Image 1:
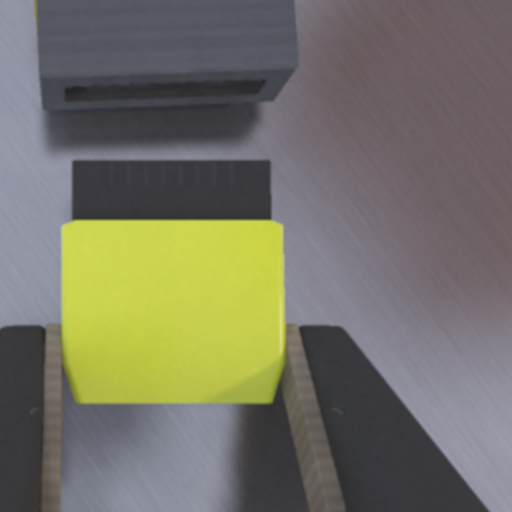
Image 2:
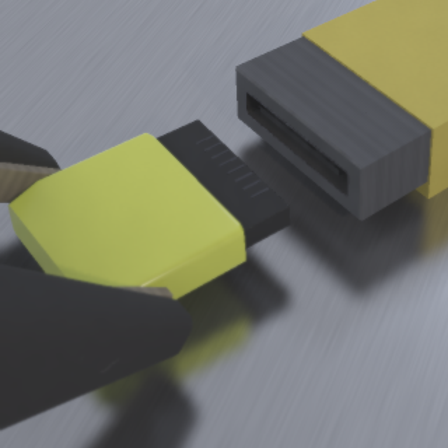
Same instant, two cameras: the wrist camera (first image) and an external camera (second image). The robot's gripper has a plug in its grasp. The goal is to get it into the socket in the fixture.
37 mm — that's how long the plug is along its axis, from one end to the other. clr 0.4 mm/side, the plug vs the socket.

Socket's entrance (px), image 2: [295, 141]
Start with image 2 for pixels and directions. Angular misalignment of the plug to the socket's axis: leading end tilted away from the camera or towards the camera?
Towards
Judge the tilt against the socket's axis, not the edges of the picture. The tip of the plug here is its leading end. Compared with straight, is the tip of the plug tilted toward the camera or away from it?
The tip is tilted 3° toward the camera.
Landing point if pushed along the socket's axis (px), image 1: [165, 90]
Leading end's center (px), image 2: [243, 169]
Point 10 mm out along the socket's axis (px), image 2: [250, 164]
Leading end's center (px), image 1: [169, 164]
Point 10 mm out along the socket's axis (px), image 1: [167, 152]
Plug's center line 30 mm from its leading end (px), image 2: [87, 247]
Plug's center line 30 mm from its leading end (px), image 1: [171, 358]
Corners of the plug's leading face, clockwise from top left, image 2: [198, 118], [290, 205], [291, 224], [200, 136]
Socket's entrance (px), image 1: [163, 90]
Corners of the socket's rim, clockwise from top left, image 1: [64, 87], [267, 79], [258, 94], [64, 101]
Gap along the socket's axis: 11.8 mm
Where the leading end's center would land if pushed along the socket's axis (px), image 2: [295, 142]
